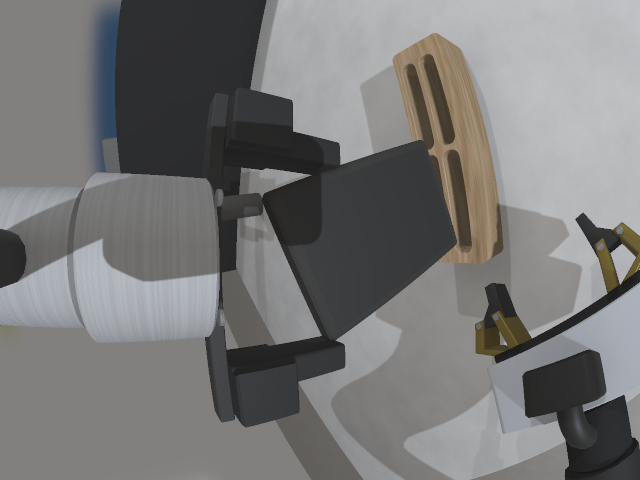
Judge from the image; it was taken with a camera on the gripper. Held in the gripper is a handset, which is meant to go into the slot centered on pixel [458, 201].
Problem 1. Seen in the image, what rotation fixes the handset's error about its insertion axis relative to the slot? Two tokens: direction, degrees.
clockwise 2.2
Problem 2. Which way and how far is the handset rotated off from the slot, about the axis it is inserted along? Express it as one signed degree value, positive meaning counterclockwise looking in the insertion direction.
+2.2°
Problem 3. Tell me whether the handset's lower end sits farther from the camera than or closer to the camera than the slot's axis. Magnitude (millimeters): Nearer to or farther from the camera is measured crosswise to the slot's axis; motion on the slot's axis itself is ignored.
Closer, 4 mm
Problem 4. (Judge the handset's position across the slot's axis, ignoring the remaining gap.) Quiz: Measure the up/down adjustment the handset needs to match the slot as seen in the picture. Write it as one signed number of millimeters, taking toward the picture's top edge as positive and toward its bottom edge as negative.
-7 mm
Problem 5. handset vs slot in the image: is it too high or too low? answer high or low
high
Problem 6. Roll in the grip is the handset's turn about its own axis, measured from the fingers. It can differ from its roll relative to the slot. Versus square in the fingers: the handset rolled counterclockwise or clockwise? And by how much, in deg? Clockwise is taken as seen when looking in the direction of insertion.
Clockwise, 1.3°
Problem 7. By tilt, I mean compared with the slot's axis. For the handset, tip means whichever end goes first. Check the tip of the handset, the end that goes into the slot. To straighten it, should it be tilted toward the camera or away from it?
Away from it
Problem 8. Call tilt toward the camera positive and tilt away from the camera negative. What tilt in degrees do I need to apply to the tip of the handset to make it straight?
-2.4°
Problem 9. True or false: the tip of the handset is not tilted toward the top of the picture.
False
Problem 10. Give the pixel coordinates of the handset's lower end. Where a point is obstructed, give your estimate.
(437, 193)
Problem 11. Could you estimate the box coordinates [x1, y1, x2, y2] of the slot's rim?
[443, 149, 471, 252]
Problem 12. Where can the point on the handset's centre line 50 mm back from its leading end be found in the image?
(387, 222)
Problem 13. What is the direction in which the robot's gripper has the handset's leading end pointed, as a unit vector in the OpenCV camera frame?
[0.79, -0.41, 0.45]
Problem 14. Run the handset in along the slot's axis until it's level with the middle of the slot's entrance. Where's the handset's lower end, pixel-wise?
(461, 191)
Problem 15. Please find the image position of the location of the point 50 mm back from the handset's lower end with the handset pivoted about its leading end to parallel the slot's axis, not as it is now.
(385, 199)
